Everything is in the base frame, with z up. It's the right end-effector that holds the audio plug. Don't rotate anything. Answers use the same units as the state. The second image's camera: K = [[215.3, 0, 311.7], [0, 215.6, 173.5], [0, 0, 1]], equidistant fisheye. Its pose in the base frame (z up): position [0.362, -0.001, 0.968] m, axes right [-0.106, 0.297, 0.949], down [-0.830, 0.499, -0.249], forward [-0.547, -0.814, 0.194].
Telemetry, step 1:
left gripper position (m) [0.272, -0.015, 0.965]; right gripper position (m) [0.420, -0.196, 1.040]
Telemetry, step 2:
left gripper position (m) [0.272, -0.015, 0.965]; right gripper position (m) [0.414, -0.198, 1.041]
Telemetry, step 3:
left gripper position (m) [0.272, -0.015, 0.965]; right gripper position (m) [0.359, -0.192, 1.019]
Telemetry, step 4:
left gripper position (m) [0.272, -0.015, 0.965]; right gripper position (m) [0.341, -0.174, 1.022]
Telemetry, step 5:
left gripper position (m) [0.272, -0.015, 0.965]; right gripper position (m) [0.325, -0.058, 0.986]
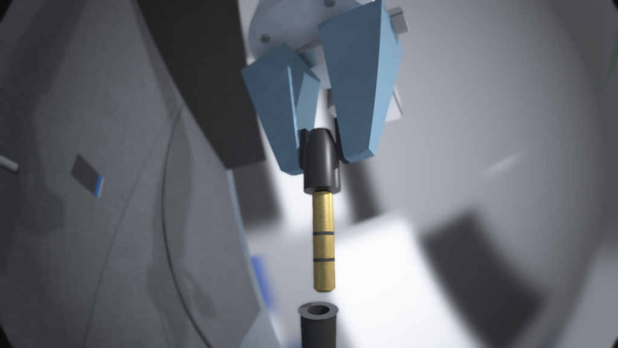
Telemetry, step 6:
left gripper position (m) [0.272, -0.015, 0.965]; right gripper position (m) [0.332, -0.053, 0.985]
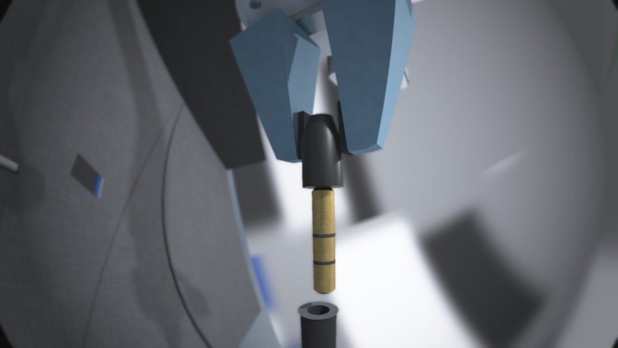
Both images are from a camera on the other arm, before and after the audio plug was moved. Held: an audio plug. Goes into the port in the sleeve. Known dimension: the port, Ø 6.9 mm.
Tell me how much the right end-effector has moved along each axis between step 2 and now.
[-0.082, 0.145, -0.056]
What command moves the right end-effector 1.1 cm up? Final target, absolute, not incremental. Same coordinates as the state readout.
[0.332, -0.053, 0.996]
